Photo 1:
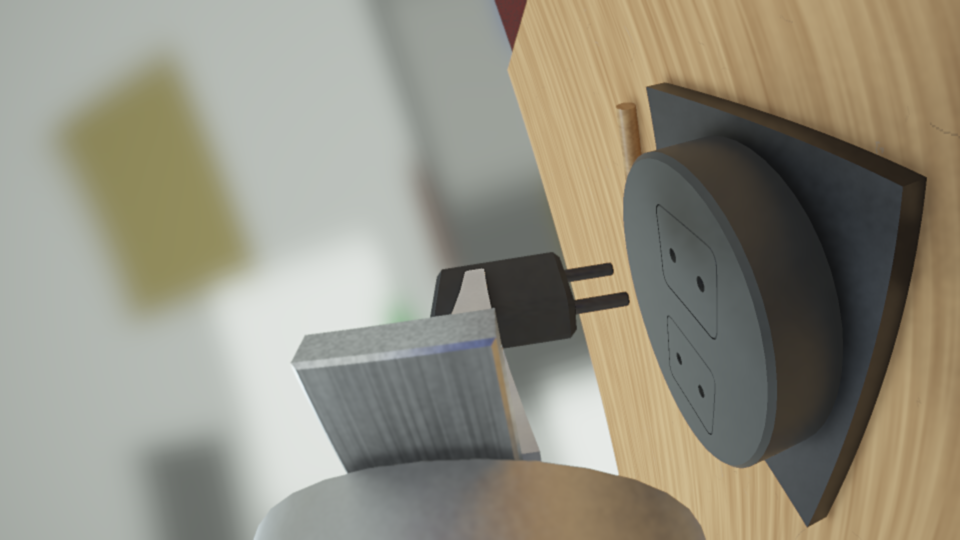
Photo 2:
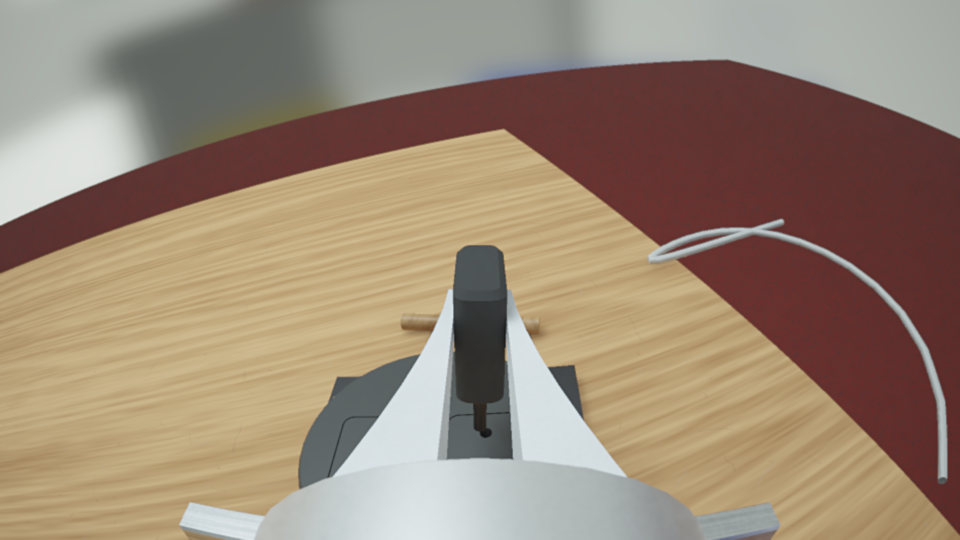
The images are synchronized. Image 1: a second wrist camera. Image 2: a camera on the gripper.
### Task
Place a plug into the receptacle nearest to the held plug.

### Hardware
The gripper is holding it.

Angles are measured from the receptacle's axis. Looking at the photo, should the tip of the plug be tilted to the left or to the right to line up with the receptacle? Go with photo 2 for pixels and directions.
To the right.
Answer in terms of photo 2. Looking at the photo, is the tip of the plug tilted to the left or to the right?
To the left.
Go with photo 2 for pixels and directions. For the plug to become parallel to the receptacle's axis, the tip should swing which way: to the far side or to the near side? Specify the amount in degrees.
Far side, 4.6°
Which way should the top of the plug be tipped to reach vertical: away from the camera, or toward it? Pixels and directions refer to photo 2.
toward
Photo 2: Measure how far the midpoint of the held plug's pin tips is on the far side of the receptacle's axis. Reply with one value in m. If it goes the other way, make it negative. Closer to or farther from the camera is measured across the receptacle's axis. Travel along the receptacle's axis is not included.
0.0039
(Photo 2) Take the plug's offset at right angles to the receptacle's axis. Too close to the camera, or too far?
Too far.
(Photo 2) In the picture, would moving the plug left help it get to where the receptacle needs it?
Yes
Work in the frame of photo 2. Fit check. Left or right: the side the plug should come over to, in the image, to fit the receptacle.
Left
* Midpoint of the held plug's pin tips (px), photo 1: [620, 282]
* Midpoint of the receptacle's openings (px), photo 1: [686, 269]
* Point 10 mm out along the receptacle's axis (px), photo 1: [657, 278]
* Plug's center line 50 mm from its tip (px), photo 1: [458, 308]
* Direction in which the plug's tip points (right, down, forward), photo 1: [0.98, -0.15, -0.08]
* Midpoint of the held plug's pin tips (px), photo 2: [480, 409]
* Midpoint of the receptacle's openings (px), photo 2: [485, 452]
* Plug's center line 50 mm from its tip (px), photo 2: [480, 285]
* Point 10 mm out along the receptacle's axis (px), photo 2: [482, 436]
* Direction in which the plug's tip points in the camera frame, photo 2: [0.00, 0.89, 0.45]
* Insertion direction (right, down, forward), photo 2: [0.11, 0.84, 0.53]
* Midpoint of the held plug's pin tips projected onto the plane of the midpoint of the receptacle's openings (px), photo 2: [485, 443]
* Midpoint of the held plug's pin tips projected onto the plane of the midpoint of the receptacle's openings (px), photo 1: [680, 262]
